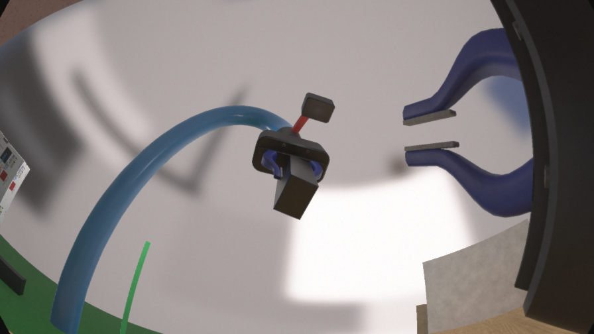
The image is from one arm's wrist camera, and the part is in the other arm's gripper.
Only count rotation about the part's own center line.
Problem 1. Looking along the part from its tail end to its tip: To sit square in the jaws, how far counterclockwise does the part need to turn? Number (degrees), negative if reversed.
-10

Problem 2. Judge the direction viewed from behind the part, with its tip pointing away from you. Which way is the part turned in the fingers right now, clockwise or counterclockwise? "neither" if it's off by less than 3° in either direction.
Counterclockwise

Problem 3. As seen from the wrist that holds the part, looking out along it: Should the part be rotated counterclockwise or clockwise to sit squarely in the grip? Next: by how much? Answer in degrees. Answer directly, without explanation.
Clockwise, 10°
